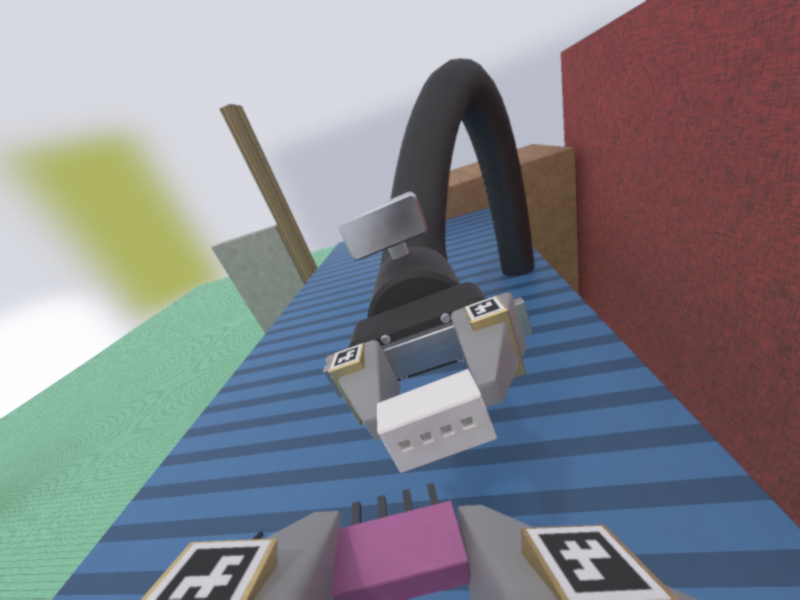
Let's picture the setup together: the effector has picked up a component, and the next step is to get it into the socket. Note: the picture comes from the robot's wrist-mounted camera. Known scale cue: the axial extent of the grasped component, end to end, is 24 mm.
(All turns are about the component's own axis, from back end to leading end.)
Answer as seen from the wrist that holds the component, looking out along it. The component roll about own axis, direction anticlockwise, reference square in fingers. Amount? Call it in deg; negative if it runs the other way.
10
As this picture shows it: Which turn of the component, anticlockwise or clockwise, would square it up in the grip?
Clockwise
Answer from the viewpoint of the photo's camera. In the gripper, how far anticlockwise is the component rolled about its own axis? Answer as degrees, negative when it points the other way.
10
